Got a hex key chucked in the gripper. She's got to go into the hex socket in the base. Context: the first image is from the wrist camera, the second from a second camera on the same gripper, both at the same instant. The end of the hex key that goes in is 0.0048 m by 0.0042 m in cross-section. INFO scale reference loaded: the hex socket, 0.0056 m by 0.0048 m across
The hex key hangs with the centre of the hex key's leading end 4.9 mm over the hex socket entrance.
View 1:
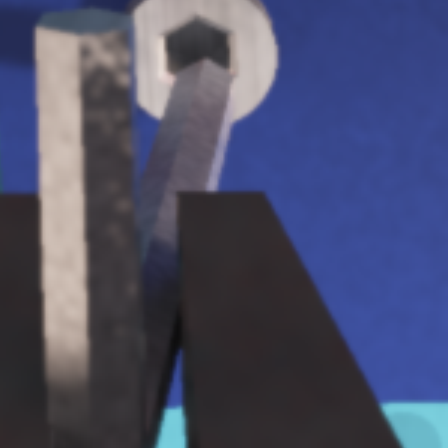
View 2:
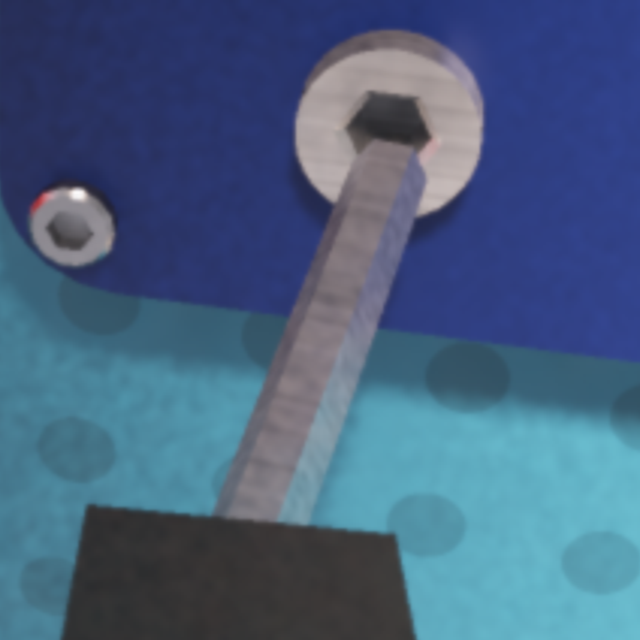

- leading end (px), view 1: (206, 88)
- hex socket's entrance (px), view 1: (197, 56)
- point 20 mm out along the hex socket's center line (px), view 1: (214, 174)
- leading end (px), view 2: (390, 168)
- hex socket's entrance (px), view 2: (387, 137)
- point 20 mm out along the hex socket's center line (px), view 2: (361, 295)
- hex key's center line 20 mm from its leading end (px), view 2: (315, 369)
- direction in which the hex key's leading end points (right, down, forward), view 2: [0.26, -0.67, 0.70]
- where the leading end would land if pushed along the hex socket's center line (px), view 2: (396, 133)
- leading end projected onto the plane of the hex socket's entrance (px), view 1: (202, 62)
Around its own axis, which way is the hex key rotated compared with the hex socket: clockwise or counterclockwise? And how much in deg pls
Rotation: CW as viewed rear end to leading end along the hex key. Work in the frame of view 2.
clockwise, 1.8°
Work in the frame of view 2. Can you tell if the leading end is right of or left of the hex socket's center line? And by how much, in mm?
right, 1 mm
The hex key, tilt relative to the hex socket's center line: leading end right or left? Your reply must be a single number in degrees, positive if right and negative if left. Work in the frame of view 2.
6.7
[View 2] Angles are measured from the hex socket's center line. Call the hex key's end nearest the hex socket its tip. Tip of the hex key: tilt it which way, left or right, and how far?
6.7° to the left
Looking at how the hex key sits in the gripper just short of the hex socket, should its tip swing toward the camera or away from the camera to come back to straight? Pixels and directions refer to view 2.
Its tip should swing 7.9° away from the camera.
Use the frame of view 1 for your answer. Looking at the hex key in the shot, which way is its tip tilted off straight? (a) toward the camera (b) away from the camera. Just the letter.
b
